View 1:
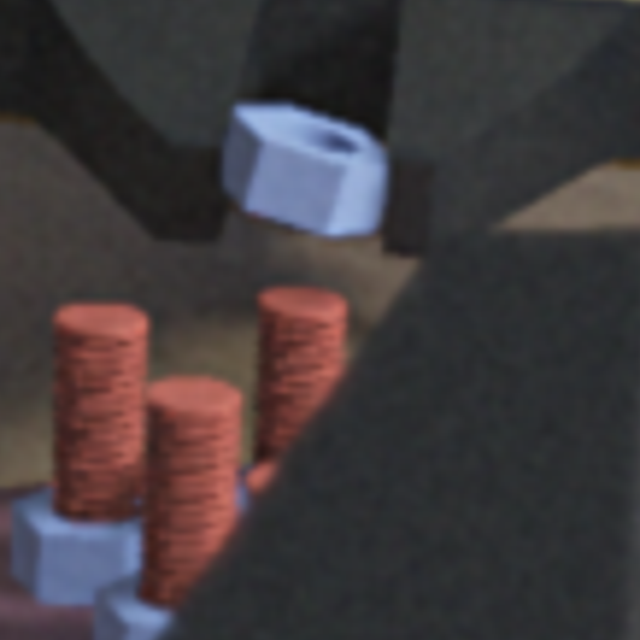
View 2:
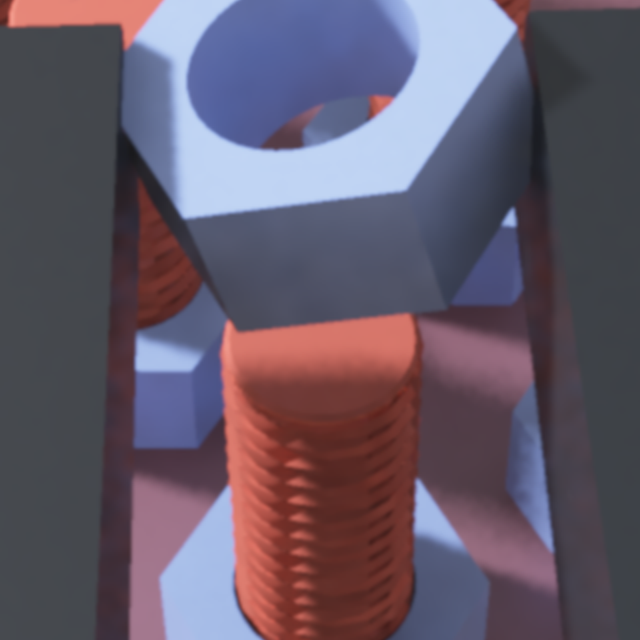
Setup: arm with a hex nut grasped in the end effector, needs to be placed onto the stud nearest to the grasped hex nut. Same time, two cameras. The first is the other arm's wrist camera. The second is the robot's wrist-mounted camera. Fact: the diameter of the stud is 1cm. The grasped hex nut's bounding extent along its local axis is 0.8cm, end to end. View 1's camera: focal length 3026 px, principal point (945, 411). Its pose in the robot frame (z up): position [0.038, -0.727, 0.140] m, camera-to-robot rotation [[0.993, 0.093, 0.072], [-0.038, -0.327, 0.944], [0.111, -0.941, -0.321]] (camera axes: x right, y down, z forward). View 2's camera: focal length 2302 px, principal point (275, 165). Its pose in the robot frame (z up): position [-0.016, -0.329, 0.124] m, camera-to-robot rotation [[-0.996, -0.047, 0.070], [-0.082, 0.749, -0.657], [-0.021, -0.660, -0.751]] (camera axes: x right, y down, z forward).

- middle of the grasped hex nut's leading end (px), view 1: (294, 206)
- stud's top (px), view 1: (302, 299)
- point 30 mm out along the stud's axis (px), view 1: (313, 39)
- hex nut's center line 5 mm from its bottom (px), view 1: (307, 165)
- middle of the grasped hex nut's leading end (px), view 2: (348, 182)
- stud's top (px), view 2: (321, 337)
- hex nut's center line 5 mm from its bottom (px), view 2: (321, 111)
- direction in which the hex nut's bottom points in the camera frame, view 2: [0.25, 0.63, 0.73]
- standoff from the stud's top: 11.0 mm
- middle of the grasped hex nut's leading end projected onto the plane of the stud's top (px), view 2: (347, 329)
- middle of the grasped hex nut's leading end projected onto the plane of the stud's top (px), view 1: (290, 300)
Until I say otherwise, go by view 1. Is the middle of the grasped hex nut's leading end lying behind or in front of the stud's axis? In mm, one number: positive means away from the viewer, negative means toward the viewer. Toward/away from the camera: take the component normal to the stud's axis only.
-0.4
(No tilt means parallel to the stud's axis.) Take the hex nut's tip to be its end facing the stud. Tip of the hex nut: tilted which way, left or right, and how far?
14° to the left
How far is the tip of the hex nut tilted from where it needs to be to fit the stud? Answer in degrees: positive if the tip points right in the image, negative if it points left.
-14°
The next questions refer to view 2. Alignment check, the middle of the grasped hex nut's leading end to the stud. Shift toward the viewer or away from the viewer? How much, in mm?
toward, 0.5 mm
